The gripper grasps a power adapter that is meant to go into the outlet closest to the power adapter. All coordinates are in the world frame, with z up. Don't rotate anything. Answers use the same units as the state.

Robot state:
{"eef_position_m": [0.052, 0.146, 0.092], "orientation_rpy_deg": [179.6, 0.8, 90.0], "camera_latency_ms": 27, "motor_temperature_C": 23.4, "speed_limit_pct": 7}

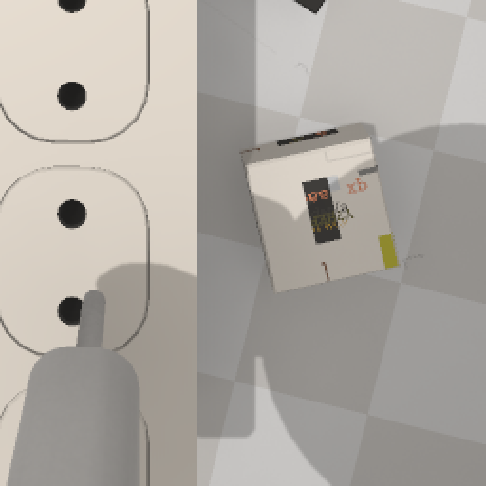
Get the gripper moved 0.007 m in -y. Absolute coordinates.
[0.052, 0.139, 0.092]

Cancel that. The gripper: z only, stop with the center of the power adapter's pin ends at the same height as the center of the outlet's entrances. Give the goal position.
[0.052, 0.146, 0.087]
